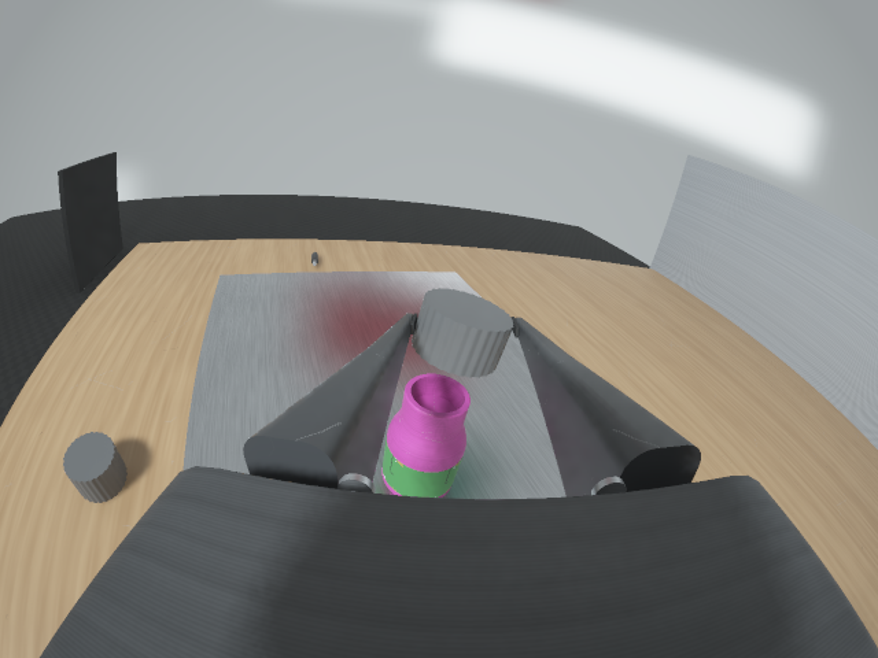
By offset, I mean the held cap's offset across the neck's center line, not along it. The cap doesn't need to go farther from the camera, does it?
Yes, it does.
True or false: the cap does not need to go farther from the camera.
False
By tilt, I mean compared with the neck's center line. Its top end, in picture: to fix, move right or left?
left
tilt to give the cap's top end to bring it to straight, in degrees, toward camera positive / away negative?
+6°
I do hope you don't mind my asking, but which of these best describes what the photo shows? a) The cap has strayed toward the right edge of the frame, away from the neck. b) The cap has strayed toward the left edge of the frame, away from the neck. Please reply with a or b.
a
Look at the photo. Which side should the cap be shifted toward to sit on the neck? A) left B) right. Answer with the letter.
A
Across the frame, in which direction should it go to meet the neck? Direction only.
left
